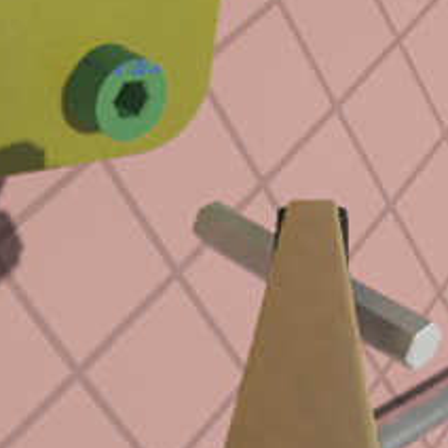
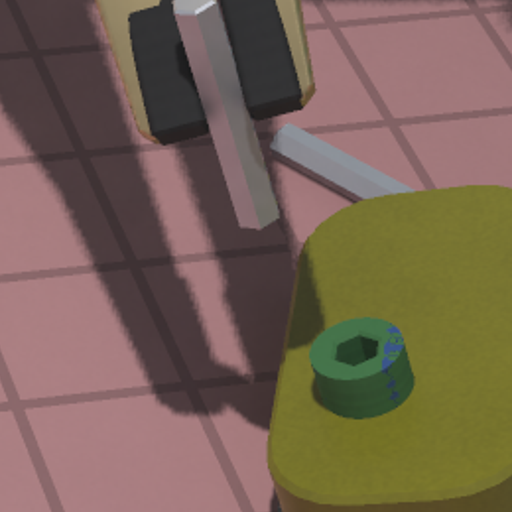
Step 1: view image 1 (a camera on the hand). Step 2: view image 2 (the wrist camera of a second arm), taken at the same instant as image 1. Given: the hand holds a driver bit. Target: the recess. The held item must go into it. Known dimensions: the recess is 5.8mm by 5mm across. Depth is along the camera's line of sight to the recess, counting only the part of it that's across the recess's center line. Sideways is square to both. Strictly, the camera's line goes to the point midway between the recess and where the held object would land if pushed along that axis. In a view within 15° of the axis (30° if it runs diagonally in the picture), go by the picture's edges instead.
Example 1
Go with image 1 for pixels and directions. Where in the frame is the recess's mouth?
[132, 100]
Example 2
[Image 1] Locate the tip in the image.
[207, 220]
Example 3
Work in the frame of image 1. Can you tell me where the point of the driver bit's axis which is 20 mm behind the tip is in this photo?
[332, 295]
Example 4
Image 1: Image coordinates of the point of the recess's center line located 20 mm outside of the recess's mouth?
[233, 157]
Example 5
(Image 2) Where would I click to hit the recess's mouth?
[356, 348]
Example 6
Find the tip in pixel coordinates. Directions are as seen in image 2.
[259, 217]
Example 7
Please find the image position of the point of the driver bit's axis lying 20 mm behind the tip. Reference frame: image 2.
[219, 86]
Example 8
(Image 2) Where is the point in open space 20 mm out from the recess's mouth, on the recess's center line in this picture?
[320, 224]
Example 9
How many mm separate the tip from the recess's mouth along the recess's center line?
19.9 mm
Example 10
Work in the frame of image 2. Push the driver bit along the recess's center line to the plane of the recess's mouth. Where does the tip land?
[296, 338]
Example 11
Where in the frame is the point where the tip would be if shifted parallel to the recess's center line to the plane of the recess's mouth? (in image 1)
[110, 158]
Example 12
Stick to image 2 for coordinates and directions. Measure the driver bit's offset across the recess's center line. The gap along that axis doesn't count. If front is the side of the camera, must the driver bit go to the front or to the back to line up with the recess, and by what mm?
To the front, 4.8 mm.
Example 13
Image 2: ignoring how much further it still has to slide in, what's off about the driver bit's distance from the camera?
it's too far
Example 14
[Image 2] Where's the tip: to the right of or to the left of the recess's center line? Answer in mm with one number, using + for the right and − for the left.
-6.6
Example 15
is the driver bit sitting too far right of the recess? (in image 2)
no
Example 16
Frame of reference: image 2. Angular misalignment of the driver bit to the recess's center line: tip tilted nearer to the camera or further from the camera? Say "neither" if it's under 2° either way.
neither
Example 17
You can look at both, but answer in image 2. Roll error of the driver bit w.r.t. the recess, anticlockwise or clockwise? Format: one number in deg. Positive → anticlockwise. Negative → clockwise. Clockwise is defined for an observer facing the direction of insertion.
13
